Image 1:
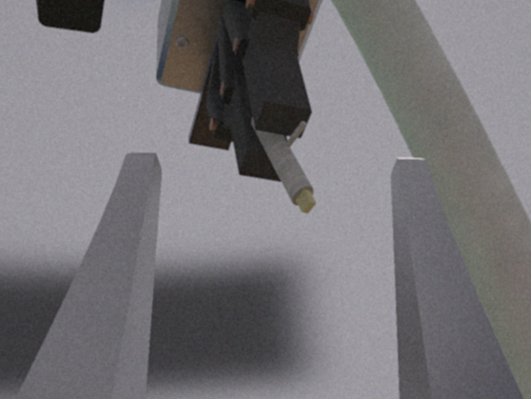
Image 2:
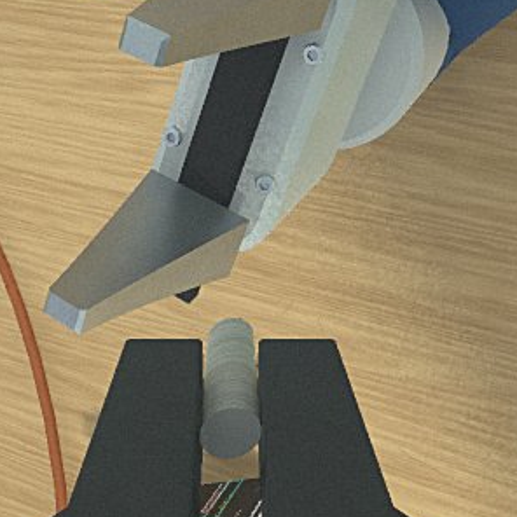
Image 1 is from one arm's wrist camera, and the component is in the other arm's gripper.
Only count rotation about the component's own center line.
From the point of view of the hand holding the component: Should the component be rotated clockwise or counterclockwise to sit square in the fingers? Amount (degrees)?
Clockwise, 16 deg
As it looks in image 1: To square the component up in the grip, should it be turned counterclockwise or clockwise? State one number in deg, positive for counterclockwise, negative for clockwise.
16
